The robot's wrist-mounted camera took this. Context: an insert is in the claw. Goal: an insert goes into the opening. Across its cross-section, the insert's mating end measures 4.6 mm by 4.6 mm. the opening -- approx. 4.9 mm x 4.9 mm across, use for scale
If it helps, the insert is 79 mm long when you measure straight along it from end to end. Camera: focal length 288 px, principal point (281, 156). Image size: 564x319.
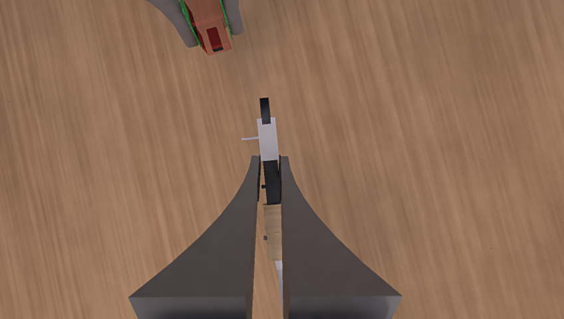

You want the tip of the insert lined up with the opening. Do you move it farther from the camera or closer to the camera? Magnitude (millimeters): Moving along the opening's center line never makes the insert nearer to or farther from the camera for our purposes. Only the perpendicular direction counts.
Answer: Farther, 4.3 mm
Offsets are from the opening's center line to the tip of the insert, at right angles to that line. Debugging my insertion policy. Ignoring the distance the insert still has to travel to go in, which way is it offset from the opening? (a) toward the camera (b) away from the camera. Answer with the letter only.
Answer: a
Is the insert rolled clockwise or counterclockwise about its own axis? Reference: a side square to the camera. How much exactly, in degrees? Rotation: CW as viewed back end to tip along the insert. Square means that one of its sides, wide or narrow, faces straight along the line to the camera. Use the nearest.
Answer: Unclear from this view: somewhere between 18 degrees clockwise and 31 degrees counterclockwise. A closer look or another angle would help.
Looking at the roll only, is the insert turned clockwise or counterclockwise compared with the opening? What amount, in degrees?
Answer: Can't tell exactly from this view: probably between 37 degrees clockwise and 12 degrees counterclockwise. I'd look again from closer, or from another side.
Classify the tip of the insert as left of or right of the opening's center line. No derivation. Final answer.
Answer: Right
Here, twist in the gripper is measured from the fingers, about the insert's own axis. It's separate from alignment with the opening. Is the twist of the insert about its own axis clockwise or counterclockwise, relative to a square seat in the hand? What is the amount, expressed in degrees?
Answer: Can't tell exactly from this view: probably between 44 degrees clockwise and 6 degrees counterclockwise. A closer look or another angle would help.
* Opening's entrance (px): (217, 49)
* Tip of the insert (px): (264, 98)
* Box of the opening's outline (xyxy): [212, 46, 223, 52]
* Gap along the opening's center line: 28.7 mm
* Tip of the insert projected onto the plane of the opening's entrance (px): (246, 38)
